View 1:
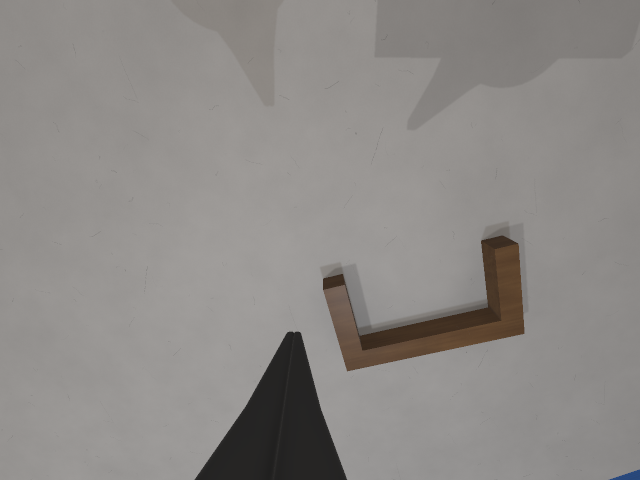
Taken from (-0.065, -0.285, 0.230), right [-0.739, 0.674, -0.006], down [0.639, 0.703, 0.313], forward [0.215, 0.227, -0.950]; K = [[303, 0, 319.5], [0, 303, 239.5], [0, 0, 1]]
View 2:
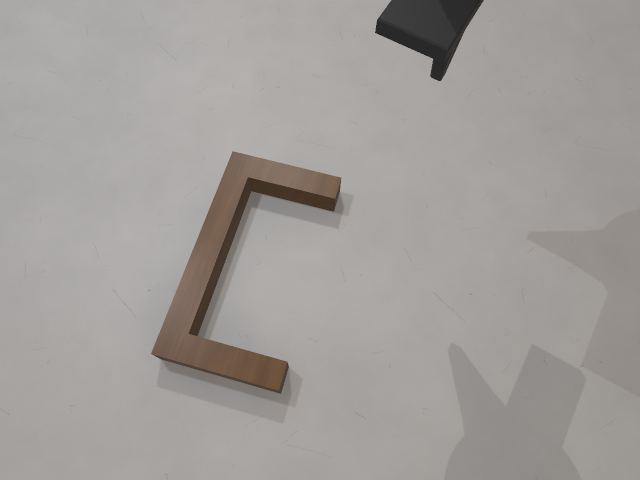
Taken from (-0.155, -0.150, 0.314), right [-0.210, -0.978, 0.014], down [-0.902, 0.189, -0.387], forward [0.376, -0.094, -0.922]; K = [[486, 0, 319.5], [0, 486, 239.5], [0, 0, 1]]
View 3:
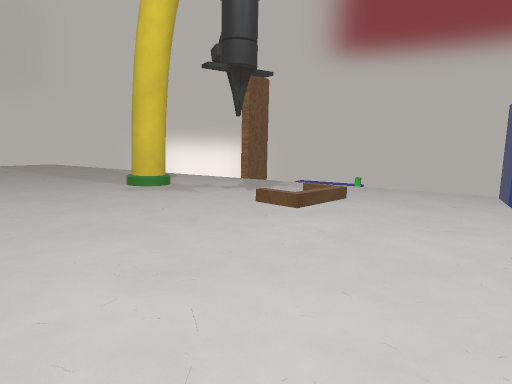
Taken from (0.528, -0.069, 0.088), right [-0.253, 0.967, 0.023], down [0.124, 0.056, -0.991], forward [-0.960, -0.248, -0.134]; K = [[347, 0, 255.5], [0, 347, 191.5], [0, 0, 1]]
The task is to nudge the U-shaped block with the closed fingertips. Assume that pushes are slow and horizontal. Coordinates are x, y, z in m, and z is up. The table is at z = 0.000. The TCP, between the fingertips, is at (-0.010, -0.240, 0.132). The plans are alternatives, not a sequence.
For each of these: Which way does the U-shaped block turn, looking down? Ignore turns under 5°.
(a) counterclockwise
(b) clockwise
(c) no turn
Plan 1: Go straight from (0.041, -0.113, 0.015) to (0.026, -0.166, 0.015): b
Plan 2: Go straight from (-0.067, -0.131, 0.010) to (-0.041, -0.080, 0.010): b
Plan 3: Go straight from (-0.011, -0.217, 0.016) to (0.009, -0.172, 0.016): a
